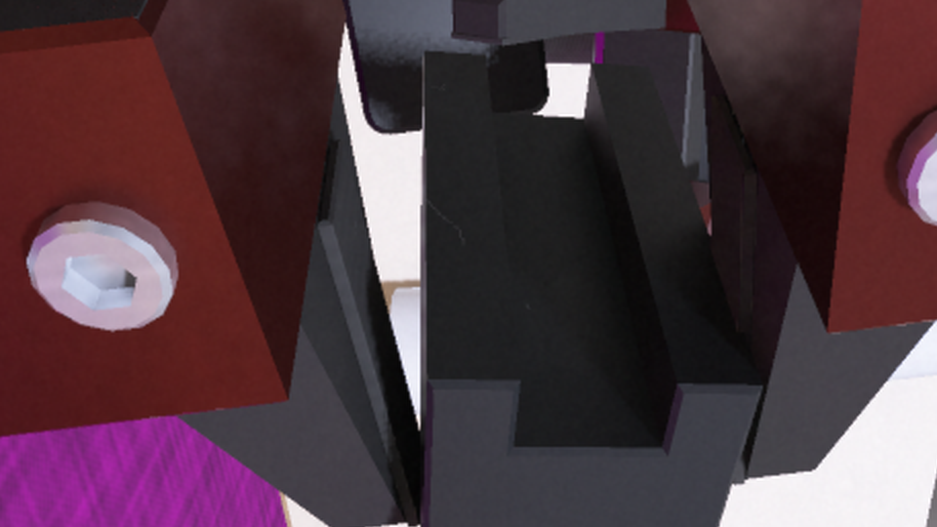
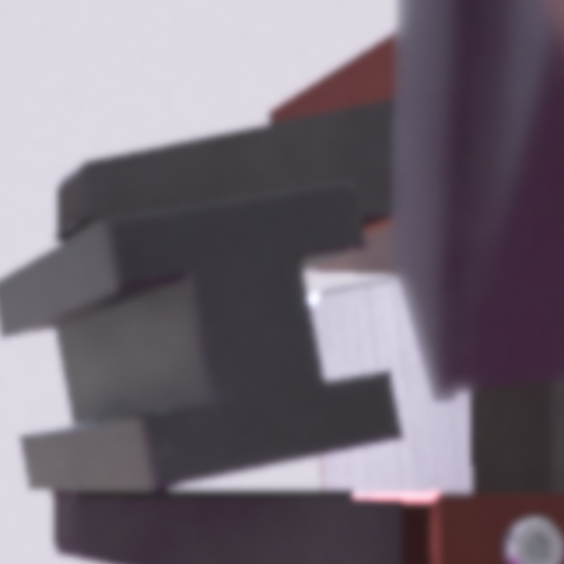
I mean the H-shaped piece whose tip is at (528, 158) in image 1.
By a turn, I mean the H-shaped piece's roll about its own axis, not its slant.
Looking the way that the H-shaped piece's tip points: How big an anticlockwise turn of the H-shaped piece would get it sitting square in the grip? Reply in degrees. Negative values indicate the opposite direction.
12
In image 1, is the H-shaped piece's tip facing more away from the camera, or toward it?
away
